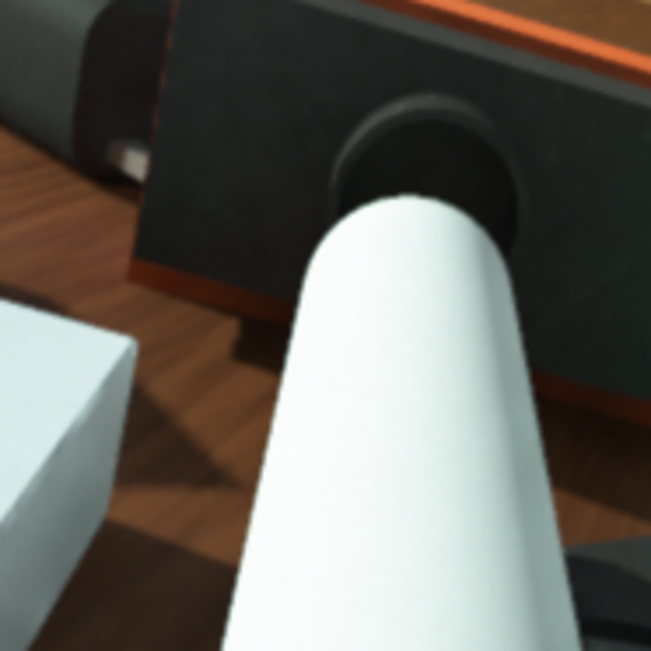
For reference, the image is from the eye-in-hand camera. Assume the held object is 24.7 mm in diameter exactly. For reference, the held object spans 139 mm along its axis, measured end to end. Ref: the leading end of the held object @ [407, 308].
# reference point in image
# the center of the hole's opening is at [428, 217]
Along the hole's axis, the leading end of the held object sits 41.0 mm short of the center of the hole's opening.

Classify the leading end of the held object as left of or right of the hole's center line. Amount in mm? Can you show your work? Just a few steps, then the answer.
Tip at [407, 308], hole at [428, 217]
Gap along the axis ≈ 41.0 mm
Pushed straight in, it lands at [405, 227]
Its miss has a component of 22.8 px left
Scale that way ≈ 7.11 px/mm
Offset = 22.8 / 7.11 = 3.2 mm
So: left, 3.2 mm
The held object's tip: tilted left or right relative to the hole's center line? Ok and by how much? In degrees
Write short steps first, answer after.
Tip at [407, 308]
50 mm back along its center line: [404, 457]
If it were straight, that would be at [410, 459]
The difference has a component of 5.5 px left
At about 10.86 px/mm, that's 5.5 / 10.86 = 0.5 mm
Its tail end leans asin(0.5 / 50) = 1° that way, so its tip points right
So: right, 1°
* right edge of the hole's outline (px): [518, 218]
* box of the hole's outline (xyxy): [338, 120, 518, 308]
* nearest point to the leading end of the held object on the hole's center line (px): [434, 297]
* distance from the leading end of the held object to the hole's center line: 3.5 mm
